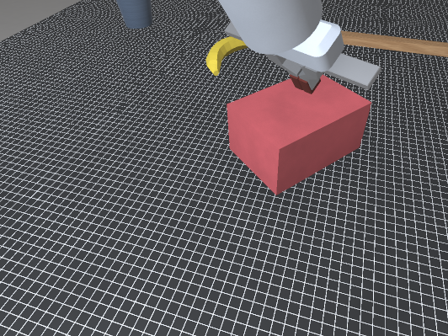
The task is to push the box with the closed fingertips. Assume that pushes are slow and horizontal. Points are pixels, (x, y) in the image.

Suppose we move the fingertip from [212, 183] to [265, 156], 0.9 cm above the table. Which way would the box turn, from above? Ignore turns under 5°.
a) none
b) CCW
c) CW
a
